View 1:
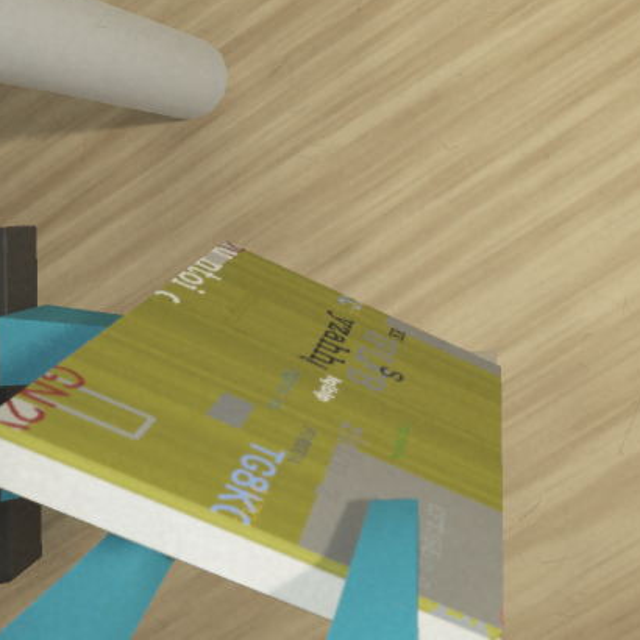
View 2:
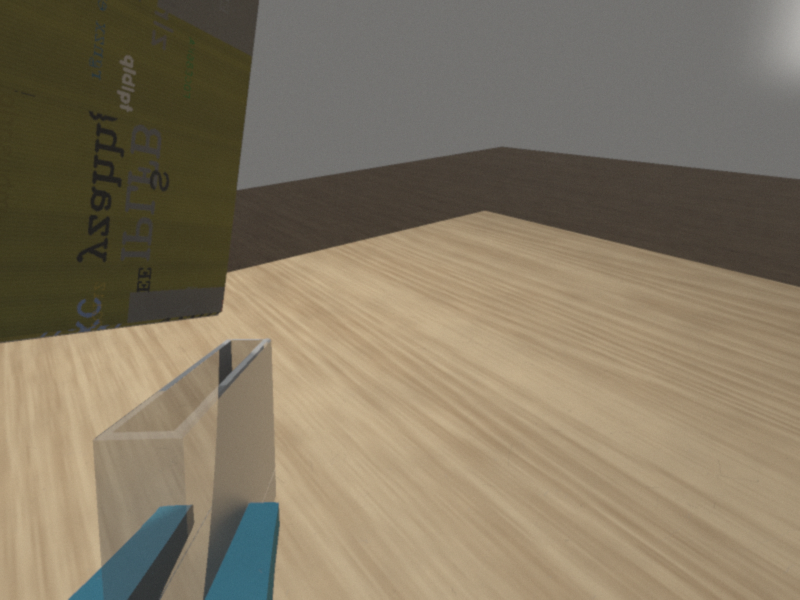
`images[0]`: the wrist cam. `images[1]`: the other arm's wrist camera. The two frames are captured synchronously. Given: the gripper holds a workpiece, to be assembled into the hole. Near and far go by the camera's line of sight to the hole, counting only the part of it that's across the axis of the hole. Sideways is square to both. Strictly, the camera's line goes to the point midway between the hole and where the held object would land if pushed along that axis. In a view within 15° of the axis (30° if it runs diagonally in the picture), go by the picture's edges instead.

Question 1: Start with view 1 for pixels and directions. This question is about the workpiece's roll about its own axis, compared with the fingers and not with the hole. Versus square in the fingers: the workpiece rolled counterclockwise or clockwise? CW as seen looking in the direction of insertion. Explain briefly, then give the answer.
Across its leading end, its midline runs from (222, 255) to (491, 377)
Square in the fingers, that would run from (209, 322) to (507, 313)
So it's rolled about 28° clockwise
So: Clockwise
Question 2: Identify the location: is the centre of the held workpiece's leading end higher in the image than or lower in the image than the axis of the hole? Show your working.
Leading end at (360, 317), hole at (348, 417)
Gap along the axis ≈ 8.1 mm
Pushed straight in, it lands at (364, 312)
Its miss has a component of 104.9 px up in the image
Scale that way ≈ 4.47 px/mm
Offset = 104.9 / 4.47 = 23.5 mm
So: Higher
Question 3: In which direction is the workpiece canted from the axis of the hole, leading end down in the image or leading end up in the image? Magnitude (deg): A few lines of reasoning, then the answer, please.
Leading end at (360, 317)
50 mm back along its center line: (310, 418)
If it were straight, that would be at (320, 367)
The difference has a component of 51.5 px down in the image
At about 6.35 px/mm, that's 51.5 / 6.35 = 8.1 mm
Its back end leans asin(8.1 / 50) = 9° that way, so its leading end points up in the image
So: 9 degrees up
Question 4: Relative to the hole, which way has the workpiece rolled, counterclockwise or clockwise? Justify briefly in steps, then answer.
Across its leading end, its midline runs from (222, 255) to (491, 377)
Matched to the hole, that would run from (209, 322) to (507, 313)
So it's rolled about 28° clockwise
So: Clockwise
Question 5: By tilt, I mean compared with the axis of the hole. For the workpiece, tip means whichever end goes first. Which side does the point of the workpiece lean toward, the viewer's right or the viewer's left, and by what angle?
The viewer's right, 2°
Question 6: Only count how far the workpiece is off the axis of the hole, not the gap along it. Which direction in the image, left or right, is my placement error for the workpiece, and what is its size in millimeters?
Right, 3.4 mm
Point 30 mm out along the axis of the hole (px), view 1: (327, 460)
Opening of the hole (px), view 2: (211, 371)
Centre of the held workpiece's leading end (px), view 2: (90, 327)
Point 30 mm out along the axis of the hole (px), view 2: (204, 210)
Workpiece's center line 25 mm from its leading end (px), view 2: (101, 196)
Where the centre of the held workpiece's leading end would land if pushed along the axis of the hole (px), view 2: (92, 369)
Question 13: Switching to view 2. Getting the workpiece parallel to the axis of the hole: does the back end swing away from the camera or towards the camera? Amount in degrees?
5 degrees away
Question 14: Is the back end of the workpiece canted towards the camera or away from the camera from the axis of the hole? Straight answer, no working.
Towards
